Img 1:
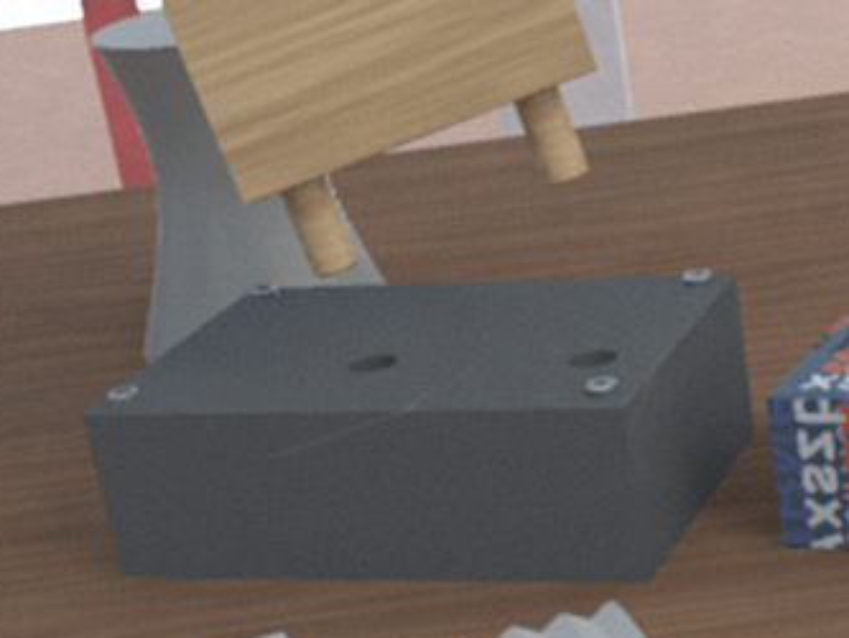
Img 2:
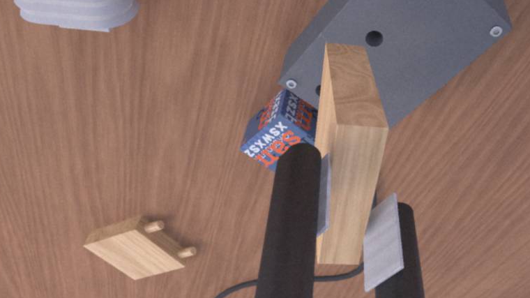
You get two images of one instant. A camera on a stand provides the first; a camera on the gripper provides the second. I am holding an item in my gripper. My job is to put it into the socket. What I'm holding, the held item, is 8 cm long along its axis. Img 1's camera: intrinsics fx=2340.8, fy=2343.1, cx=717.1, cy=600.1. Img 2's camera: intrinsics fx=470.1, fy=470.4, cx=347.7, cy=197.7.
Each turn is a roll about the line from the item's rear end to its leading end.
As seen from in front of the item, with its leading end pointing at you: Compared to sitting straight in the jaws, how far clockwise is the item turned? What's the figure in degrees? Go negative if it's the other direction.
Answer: +31
